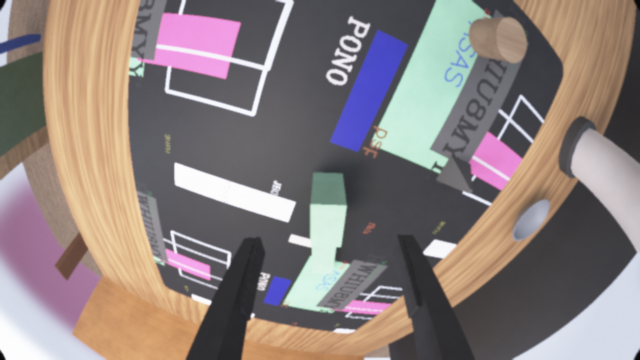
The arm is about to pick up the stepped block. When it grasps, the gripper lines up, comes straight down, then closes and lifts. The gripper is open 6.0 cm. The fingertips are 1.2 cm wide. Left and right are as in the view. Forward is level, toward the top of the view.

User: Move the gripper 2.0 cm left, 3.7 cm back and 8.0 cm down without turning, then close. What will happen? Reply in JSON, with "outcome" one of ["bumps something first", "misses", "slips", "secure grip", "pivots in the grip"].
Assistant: {"outcome": "bumps something first"}

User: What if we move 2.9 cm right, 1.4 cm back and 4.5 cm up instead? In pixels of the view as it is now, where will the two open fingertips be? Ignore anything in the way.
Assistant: [325, 354] and [466, 332]

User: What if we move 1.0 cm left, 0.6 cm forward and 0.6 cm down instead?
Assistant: [243, 225] and [373, 224]

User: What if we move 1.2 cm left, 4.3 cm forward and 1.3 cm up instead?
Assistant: [198, 182] and [395, 178]

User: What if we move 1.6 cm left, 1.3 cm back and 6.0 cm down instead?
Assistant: [261, 191] and [347, 190]

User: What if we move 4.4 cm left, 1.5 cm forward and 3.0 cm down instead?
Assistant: [198, 181] and [301, 179]

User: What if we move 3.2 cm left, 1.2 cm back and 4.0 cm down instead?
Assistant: [232, 207] and [323, 207]

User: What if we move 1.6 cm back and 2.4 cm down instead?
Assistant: [275, 232] and [379, 230]

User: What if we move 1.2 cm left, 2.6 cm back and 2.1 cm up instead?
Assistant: [243, 307] and [366, 310]
